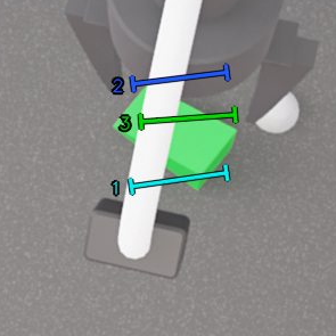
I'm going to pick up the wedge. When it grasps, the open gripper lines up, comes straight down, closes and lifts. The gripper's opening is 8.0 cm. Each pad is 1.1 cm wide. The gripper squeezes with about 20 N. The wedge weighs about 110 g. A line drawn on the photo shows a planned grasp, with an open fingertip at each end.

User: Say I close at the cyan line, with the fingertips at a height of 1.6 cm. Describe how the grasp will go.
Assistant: It slips out as the fingers close.
